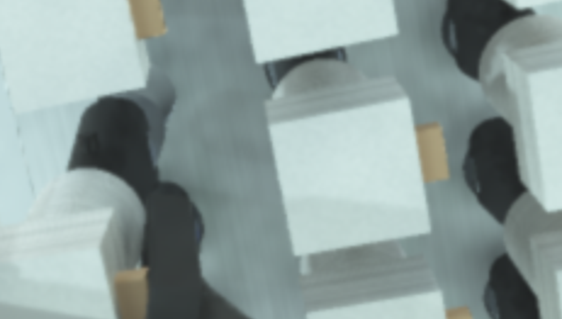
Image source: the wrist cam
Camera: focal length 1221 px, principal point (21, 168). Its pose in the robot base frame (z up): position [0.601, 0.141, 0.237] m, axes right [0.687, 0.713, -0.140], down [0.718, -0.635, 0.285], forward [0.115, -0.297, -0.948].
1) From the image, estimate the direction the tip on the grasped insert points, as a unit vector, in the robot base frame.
[0.03, 0.05, -1.00]

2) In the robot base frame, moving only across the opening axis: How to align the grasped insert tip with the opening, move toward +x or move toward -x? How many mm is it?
-x, 1.4 mm

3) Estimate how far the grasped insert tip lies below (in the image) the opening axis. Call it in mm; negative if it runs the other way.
2.3

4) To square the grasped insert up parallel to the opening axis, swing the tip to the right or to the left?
Left

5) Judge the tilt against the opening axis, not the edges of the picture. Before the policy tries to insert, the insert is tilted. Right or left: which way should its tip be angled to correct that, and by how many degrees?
Left, 3 degrees

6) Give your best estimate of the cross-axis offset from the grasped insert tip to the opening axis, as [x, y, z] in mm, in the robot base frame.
[-1.4, 1.8, 0.0]
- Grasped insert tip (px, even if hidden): (130, 127)
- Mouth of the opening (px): (136, 99)
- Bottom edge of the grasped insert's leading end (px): (129, 160)
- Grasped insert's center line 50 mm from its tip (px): (86, 230)
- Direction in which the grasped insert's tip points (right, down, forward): [0.20, -0.30, 0.93]
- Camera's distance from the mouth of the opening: 21.7 cm

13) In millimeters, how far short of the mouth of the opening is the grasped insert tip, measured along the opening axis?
Hard to tell from nearly end-on: roughly 0 to 16 mm. A look from the side would settle it.
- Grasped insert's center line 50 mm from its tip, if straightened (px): (108, 225)
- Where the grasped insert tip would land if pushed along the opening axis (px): (133, 111)
